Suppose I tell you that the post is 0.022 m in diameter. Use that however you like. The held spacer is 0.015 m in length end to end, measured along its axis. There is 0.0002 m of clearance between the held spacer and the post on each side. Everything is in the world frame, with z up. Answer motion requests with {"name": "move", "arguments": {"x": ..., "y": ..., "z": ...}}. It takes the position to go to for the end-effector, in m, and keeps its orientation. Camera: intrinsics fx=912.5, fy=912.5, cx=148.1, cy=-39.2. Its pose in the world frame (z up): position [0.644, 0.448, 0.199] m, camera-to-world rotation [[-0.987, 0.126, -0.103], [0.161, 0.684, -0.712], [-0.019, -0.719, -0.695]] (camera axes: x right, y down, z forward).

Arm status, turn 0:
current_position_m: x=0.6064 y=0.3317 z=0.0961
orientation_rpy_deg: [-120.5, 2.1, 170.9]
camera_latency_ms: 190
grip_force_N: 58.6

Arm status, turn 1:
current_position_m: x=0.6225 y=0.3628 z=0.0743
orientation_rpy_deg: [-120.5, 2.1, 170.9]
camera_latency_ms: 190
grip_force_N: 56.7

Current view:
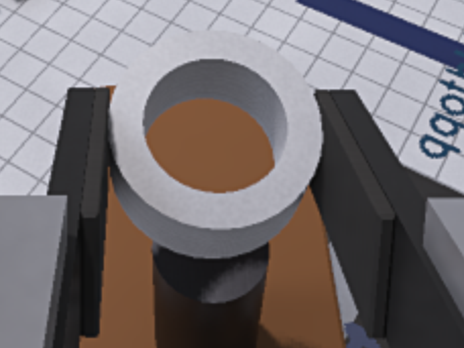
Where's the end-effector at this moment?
x=0.6225 y=0.3628 z=0.0743
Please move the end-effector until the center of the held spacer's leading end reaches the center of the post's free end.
{"name": "move", "arguments": {"x": 0.6215, "y": 0.3643, "z": 0.0476}}
